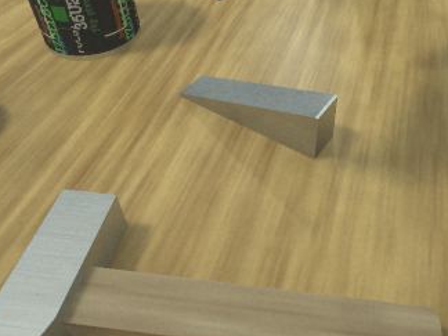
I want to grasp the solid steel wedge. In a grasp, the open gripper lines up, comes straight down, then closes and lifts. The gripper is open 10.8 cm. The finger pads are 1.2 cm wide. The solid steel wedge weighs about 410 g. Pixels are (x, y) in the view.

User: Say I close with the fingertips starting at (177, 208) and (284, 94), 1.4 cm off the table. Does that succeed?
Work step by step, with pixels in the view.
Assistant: Way in: clear.
The fingers overlap it by 1.2 cm from their tips.
Width at the pads: 2.4 cm
Once gripped, the pads press on it head-on.
Weight: about 410 g
Center of mass: (272, 111), 0.1 cm horizontally from the middle of where it's gripped
The pads can hold that.
Answer: Yes
